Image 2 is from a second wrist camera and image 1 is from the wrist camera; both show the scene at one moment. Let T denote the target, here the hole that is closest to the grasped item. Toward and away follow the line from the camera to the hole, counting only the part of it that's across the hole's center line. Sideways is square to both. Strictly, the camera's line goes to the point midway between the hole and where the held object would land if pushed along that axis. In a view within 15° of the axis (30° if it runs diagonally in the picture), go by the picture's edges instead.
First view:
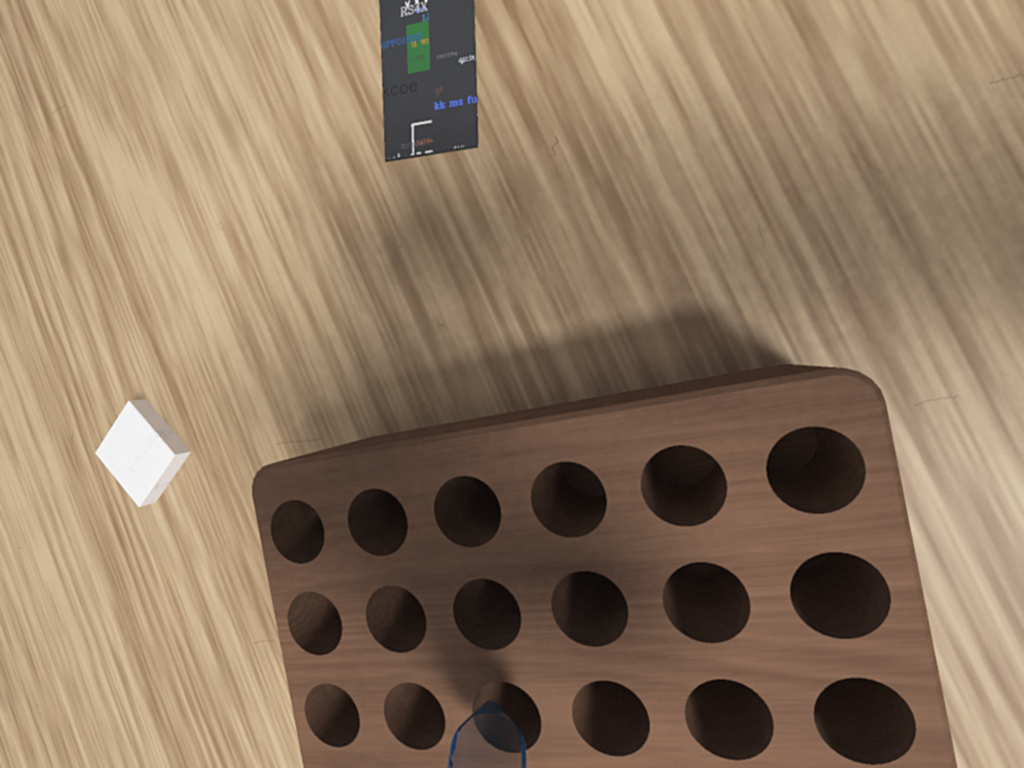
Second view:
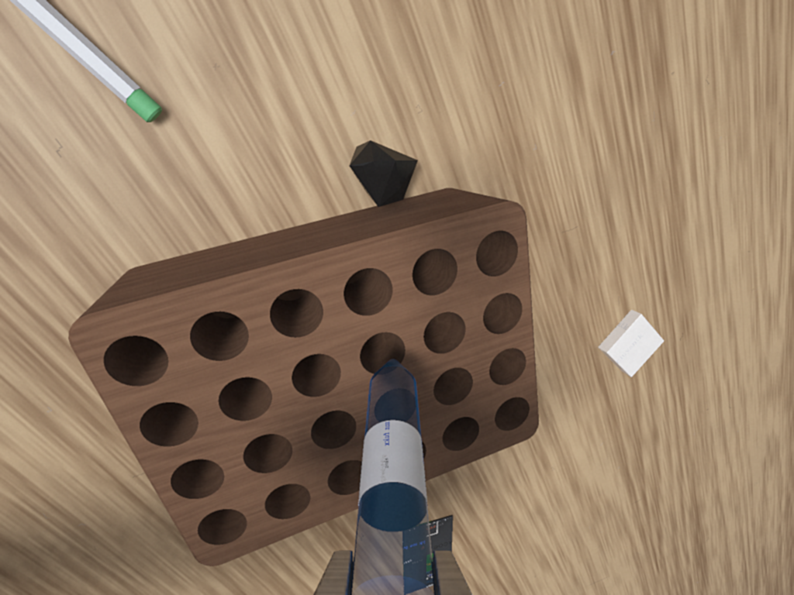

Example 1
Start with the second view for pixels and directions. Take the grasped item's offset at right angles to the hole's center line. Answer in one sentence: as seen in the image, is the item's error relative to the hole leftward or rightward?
Its error is rightward.
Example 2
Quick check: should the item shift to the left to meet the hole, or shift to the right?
It should shift to the left.
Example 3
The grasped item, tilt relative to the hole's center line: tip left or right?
right
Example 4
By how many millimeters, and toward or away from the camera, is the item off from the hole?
6 mm away from the camera.
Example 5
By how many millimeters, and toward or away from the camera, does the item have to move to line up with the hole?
6 mm toward the camera.
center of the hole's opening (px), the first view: (506, 717)
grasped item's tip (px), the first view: (490, 708)
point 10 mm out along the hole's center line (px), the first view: (496, 737)
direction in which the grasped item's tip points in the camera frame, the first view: [0.01, -0.01, 1.00]
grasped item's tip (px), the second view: (392, 363)
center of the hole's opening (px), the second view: (382, 353)
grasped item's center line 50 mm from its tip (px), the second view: (392, 428)
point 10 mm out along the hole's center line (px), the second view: (388, 362)
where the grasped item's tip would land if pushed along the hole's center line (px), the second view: (390, 360)
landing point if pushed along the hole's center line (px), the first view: (494, 701)
